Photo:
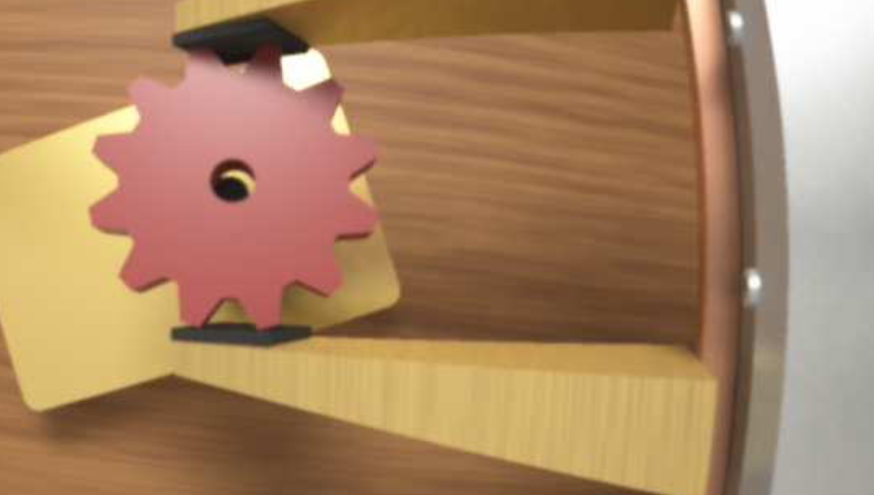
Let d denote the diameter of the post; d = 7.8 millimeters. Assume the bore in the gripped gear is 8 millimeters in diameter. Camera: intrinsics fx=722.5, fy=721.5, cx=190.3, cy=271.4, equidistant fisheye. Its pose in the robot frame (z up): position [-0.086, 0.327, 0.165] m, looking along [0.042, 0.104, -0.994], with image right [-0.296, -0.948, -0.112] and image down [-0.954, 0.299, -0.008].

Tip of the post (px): (229, 195)
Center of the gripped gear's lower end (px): (235, 192)
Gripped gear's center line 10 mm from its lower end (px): (232, 181)
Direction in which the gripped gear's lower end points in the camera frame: [0.11, 0.08, 0.99]
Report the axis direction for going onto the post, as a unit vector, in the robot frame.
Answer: [0.00, 0.00, -1.00]
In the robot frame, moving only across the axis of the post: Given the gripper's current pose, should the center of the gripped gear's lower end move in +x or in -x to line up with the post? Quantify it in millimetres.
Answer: +x, 0.4 mm
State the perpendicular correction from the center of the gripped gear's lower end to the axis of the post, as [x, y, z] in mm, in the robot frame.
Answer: [0.4, 1.3, 0.0]
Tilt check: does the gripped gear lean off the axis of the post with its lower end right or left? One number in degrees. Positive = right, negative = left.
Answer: 0
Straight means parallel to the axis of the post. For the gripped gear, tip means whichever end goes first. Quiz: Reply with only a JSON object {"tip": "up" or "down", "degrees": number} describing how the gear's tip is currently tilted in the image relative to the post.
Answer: {"tip": "down", "degrees": 4}
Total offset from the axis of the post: 1.4 mm
